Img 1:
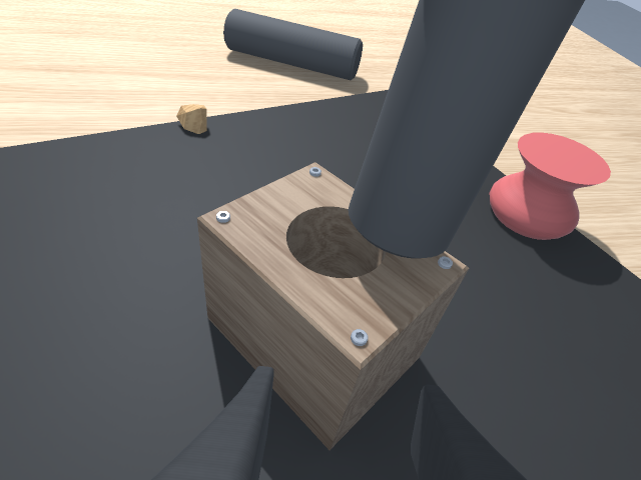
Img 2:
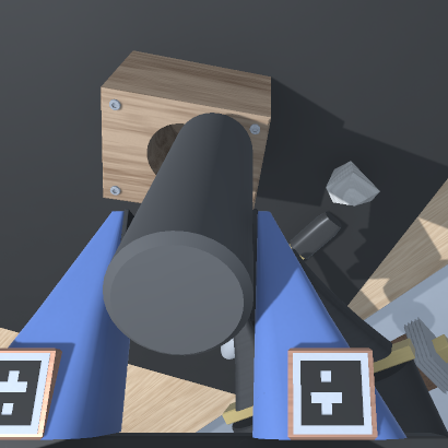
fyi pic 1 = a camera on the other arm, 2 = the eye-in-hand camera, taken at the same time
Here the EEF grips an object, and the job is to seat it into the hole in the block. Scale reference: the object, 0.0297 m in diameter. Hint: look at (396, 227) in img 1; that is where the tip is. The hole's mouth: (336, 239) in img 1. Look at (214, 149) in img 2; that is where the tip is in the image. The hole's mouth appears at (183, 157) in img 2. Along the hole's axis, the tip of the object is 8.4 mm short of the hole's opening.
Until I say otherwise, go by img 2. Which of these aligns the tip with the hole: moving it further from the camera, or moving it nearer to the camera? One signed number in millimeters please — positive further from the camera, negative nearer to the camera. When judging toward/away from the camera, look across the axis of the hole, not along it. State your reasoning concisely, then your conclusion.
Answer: Img 2: tip at (214, 149), hole at (183, 157)
Img 1: tip at (396, 227), hole at (336, 239)
Let g be the gap along the axis, d the offset away from img 2's camera, and s the offset to the right in img 2
s ≈ 10.9 mm
In img 2 it looks -6.9 mm out along the axis: 0.47 g + 0.88 d - 0.05 s = -6.9
In img 1 it looks 6.8 mm out along the axis: 0.72 g - 0.5 d - 0.48 s = 6.8
Solving: g = 8.5 mm, d = -11.8 mm
Answer: 11.8
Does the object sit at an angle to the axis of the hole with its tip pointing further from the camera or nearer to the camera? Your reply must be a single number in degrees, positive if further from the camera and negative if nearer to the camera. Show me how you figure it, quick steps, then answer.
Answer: Tip at (214, 149)
50 mm back along its center line: (202, 198)
If it were straight, that would be at (199, 221)
The difference has a component of 21.8 px nearer to the camera
At about 2.78 px/mm, that's 21.8 / 2.78 = 7.8 mm
Its tail end leans asin(7.8 / 50) = 9° that way, so its tip points further from the camera
Answer: 9
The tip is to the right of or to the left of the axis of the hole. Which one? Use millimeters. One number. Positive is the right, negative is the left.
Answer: 10.9
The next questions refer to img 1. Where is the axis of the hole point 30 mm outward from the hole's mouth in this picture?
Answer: (354, 153)
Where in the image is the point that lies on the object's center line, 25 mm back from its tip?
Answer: (431, 149)
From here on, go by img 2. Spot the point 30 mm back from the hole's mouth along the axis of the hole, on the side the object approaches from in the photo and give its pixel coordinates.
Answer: (171, 195)
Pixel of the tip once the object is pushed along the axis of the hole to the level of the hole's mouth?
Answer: (216, 140)
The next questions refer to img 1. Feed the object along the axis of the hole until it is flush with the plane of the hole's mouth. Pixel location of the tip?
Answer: (389, 248)
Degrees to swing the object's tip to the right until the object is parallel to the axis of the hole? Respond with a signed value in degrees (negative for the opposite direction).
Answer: 5
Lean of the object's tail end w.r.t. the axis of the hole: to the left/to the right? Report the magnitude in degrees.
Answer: 5° right
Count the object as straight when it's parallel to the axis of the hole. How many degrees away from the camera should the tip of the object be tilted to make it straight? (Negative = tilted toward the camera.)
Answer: 8°
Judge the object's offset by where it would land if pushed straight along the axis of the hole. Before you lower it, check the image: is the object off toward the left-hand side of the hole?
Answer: No
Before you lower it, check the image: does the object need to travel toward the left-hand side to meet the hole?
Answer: Yes
